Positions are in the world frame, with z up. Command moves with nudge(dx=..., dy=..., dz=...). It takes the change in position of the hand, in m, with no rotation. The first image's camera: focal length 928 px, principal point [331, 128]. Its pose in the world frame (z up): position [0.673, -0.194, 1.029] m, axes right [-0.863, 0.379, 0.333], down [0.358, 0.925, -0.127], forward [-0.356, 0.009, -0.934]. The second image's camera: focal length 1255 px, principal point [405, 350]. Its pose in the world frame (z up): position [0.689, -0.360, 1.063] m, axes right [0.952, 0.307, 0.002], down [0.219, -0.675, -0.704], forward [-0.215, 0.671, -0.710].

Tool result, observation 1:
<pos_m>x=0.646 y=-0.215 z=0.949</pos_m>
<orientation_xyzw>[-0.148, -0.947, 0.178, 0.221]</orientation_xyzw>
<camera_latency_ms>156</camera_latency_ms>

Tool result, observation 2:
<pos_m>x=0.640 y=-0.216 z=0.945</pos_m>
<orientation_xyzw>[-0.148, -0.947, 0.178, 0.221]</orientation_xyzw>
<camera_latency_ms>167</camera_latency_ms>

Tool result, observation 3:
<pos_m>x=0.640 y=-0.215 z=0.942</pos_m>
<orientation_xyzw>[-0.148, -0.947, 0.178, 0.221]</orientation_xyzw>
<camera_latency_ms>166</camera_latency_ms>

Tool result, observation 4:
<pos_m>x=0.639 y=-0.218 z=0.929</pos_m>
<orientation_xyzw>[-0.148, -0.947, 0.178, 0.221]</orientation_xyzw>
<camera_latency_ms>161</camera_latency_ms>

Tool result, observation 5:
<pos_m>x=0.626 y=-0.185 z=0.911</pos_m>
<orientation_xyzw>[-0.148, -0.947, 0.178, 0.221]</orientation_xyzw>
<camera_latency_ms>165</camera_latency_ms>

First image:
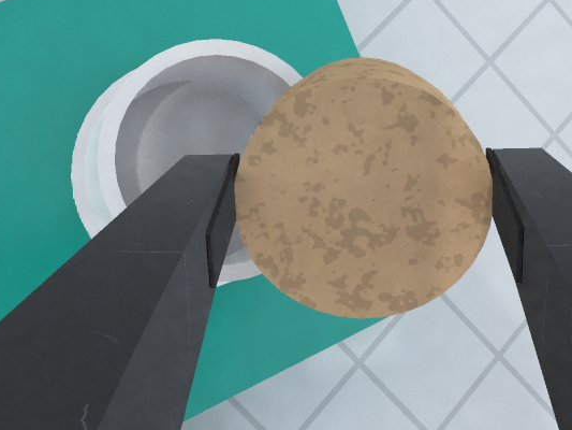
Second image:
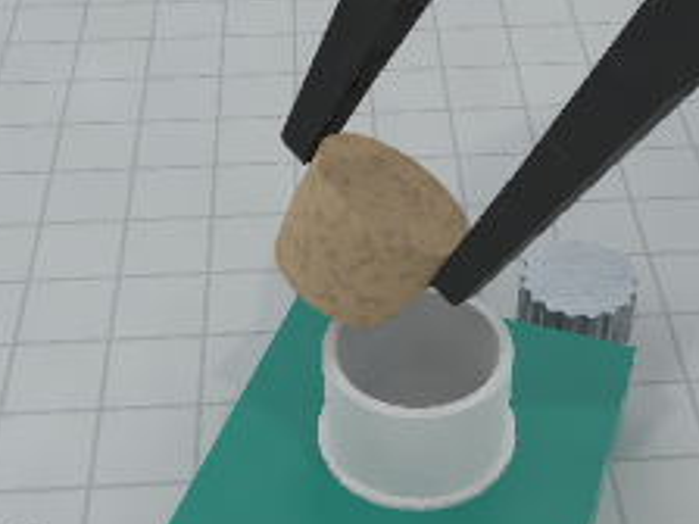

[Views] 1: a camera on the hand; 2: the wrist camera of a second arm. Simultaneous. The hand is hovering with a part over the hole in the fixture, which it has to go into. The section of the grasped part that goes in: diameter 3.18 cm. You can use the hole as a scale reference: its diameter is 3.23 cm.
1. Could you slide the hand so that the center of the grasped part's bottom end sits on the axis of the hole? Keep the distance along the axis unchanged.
nudge(dx=0.019, dy=-0.006, dz=0.000)

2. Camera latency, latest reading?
165 ms
